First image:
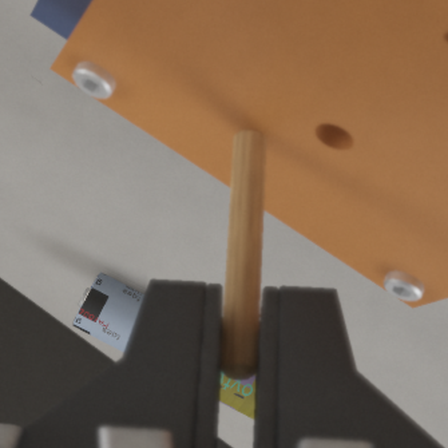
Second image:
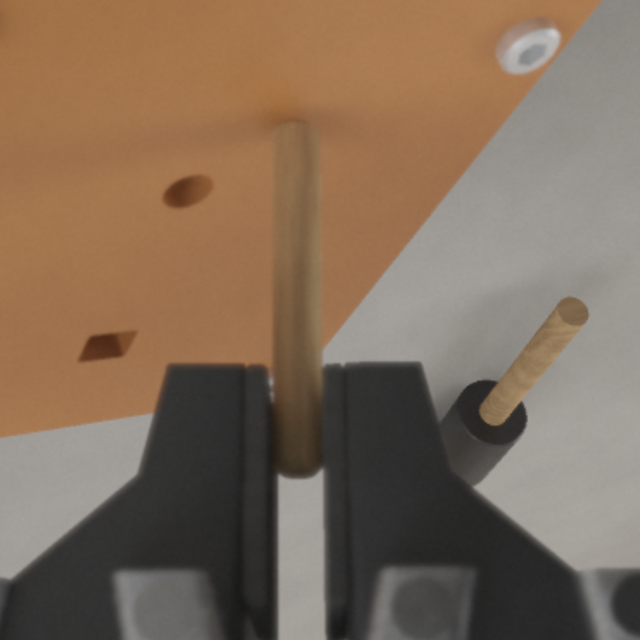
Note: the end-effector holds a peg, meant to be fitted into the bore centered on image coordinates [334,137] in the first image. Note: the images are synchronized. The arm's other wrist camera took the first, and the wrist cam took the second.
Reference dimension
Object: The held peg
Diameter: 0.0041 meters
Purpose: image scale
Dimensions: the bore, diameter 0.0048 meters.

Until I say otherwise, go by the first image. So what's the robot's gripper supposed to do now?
Swing the peg's back end 20.4° left and 4.9° to the far side, pivoting on its tip. Move the peg 9.1 mm right and 6.9 mm to the near side. Then slide it straight in.
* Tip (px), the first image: (250, 135)
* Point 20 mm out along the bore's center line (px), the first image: (267, 280)
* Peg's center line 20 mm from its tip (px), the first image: (243, 282)
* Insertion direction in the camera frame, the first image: [0.41, -0.82, 0.40]
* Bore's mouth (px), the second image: (188, 191)
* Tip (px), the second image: (296, 128)
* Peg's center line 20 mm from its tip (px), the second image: (297, 344)
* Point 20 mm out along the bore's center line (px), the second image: (268, 386)
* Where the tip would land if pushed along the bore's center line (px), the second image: (293, 122)
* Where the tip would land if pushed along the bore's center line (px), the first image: (252, 131)
